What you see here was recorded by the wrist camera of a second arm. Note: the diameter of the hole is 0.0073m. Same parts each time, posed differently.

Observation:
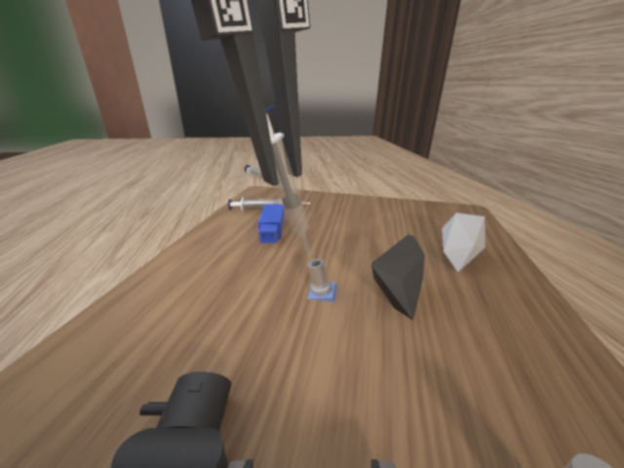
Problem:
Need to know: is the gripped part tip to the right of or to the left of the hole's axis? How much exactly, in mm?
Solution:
3 mm left
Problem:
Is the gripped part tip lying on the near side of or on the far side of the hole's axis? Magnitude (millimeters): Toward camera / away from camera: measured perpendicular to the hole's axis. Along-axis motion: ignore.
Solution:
4 mm to the far side
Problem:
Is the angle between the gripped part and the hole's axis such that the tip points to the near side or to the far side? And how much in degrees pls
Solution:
2° to the far side
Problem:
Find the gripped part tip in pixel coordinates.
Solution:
(309, 254)
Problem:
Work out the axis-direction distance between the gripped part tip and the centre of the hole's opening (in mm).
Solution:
6

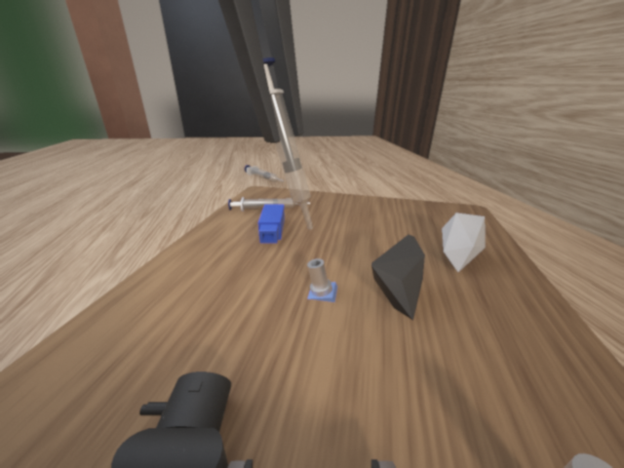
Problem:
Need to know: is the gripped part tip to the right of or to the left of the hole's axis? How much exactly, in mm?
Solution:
2 mm right
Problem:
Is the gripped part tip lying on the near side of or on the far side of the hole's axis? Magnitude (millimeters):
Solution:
3 mm to the near side
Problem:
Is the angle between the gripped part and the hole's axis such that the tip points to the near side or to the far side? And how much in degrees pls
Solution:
5° to the near side
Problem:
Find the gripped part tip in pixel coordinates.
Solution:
(310, 228)
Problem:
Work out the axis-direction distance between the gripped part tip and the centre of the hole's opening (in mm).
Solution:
28

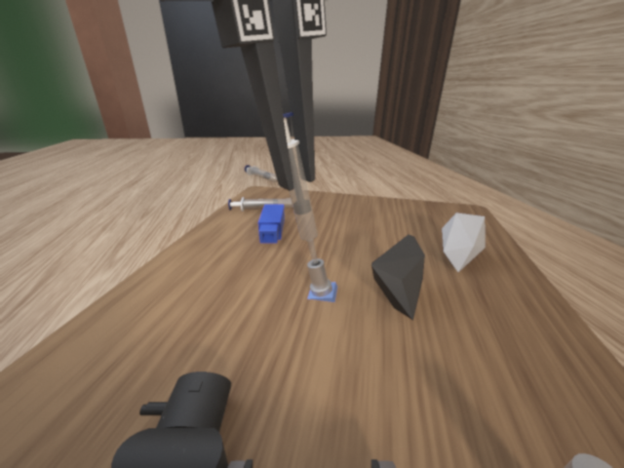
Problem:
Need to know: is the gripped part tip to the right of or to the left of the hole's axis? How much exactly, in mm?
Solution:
0 mm
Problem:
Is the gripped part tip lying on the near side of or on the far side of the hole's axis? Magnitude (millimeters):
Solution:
0 mm
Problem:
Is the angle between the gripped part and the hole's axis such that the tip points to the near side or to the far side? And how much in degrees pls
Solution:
0°
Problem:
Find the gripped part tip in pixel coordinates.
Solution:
(315, 261)
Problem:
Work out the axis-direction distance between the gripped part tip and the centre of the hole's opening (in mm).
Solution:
1

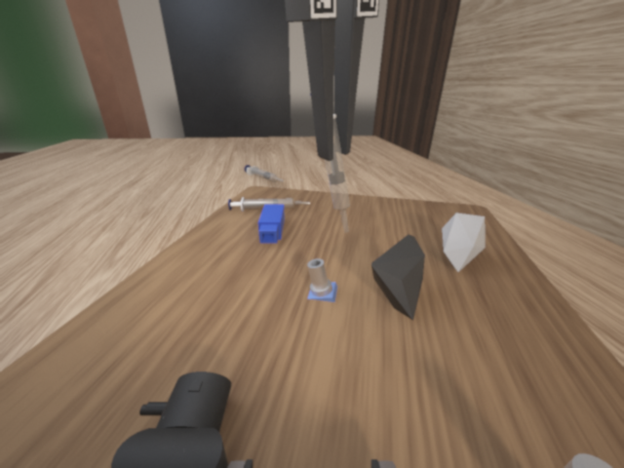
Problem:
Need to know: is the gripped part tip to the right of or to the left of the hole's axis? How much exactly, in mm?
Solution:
26 mm right
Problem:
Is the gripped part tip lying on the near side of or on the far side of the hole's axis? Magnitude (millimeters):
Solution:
21 mm to the far side
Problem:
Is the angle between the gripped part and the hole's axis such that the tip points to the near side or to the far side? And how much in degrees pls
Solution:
1° to the near side
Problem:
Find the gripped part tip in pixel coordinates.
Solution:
(346, 231)
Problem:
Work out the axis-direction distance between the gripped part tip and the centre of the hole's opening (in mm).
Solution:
9

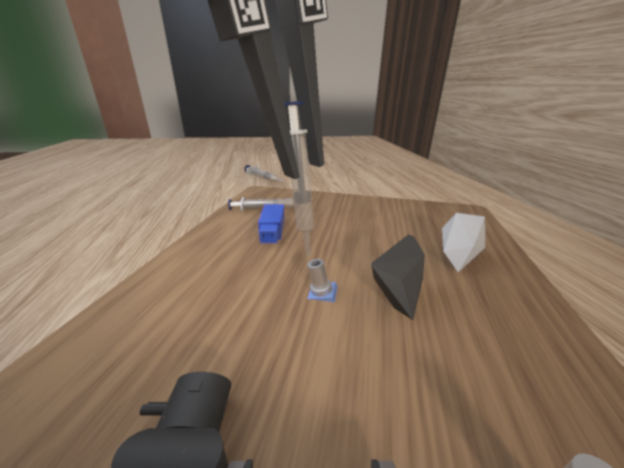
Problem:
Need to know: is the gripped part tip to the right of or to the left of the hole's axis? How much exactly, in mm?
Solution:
3 mm left
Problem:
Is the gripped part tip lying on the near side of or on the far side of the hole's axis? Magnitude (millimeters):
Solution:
1 mm to the far side
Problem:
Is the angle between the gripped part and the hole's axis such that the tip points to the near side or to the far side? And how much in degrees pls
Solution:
4° to the near side
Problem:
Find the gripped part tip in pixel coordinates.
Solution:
(308, 255)
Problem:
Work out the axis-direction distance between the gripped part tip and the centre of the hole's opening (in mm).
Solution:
7

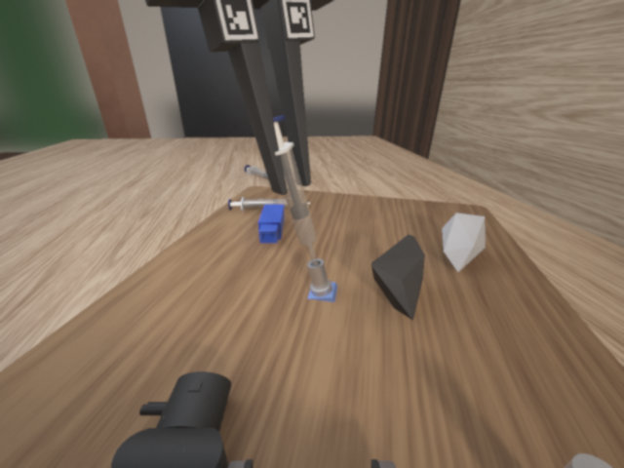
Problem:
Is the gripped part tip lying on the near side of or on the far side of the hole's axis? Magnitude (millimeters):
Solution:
4 mm to the near side
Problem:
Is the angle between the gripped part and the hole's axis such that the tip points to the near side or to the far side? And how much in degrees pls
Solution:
2° to the far side
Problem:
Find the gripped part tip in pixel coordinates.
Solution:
(315, 265)
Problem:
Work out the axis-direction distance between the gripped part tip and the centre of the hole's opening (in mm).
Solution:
1

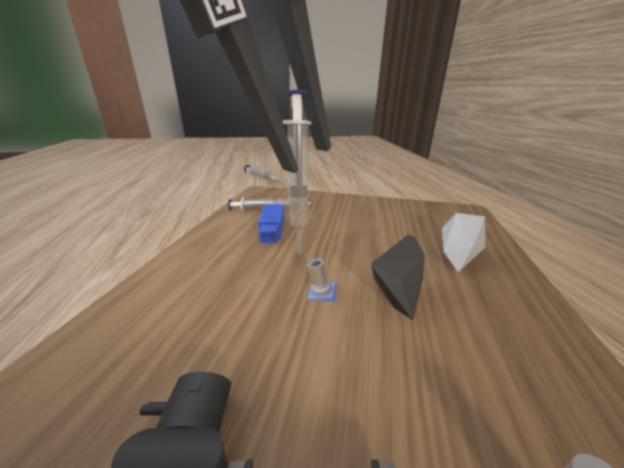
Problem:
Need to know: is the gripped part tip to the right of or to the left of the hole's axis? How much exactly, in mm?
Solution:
9 mm left
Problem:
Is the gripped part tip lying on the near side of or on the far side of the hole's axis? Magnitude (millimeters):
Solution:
5 mm to the near side
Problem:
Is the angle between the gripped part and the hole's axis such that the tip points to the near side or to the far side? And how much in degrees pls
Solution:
5° to the near side
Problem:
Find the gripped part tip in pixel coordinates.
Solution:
(299, 253)
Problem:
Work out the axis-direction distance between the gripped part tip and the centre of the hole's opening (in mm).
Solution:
13

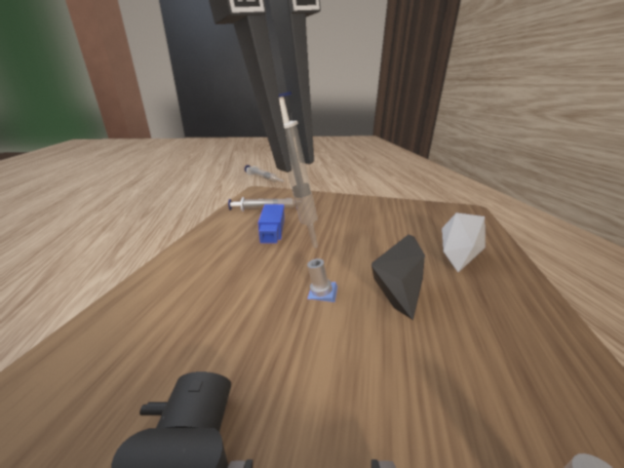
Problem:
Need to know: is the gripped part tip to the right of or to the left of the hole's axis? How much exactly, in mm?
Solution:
3 mm right
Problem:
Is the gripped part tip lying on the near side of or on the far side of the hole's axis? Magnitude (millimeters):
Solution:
2 mm to the far side
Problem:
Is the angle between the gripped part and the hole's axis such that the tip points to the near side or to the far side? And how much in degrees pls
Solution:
0°
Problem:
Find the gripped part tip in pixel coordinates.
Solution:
(315, 246)
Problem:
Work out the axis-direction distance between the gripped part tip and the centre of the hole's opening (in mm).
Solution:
11
